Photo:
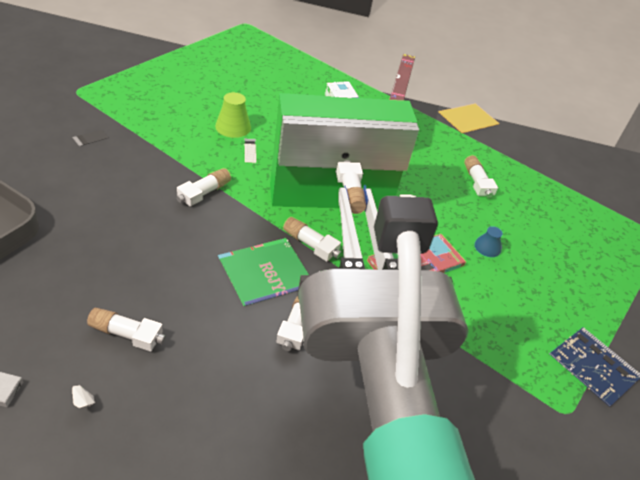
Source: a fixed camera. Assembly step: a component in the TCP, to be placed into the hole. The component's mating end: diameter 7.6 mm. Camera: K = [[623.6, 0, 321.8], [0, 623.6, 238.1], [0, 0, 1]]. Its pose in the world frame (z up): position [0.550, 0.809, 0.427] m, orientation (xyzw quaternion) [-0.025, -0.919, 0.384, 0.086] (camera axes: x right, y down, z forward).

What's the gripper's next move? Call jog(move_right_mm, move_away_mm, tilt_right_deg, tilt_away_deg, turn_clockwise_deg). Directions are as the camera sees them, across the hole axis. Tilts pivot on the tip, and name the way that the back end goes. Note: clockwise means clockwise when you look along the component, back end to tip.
jog(0.0, 0.0, 0, 0, 0)

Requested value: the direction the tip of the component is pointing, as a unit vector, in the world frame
[0.00, -1.00, 0.00]

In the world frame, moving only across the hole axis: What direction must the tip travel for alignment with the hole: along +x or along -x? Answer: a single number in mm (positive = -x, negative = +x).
0.0

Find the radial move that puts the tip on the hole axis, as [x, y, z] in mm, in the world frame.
[0.0, 0.0, 0.0]

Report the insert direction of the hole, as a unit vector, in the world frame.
[0.00, -1.00, 0.00]

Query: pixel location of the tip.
(347, 163)

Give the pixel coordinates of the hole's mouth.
(345, 155)

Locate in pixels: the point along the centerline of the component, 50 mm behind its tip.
(355, 198)

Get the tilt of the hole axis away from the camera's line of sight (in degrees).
38°

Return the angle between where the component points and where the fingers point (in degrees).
0°

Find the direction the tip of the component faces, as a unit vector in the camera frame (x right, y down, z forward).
[-0.11, -0.70, 0.70]

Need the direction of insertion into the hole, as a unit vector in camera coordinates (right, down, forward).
[-0.11, -0.70, 0.70]

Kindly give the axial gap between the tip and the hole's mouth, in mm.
11.8 mm

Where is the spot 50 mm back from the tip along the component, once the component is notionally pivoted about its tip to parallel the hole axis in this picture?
(355, 198)

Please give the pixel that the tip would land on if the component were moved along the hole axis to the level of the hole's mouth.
(345, 155)
